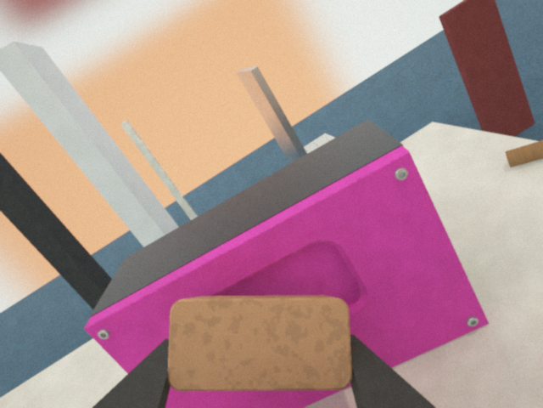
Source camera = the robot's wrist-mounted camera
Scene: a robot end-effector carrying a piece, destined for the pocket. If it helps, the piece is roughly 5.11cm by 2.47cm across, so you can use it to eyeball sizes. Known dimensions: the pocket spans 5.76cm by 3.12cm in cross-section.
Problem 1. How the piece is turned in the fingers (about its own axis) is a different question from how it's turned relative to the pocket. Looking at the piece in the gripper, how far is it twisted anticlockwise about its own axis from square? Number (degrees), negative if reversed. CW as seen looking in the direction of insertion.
-1

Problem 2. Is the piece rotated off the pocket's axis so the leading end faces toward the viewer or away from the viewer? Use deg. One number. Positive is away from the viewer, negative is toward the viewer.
34

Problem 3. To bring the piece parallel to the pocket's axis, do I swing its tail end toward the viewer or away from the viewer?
Away

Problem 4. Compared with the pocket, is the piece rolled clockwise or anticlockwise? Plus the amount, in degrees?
Clockwise, 31 degrees

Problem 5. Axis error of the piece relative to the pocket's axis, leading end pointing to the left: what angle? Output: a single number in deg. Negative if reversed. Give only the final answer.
0

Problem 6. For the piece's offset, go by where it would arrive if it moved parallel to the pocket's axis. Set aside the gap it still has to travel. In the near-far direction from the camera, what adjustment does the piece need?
Move it nearer the camera.

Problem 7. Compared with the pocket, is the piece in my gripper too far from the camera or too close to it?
It's too far from the camera.

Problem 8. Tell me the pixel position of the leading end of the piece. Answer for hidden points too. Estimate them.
[262, 331]

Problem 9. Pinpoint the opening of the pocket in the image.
[281, 306]

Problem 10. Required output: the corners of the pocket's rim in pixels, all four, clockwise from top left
[193, 310], [330, 238], [368, 301], [238, 365]

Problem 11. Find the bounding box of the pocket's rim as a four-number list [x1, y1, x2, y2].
[193, 238, 368, 365]

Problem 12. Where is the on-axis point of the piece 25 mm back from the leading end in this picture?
[259, 341]

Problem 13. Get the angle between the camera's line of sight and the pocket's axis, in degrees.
37 degrees

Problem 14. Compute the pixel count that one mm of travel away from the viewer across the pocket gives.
2.2

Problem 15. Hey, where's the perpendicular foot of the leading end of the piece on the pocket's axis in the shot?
[282, 324]

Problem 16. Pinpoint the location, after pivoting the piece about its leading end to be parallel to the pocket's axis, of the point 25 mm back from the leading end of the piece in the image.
[263, 389]

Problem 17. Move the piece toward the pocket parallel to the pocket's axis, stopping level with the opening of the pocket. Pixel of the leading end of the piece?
[261, 312]
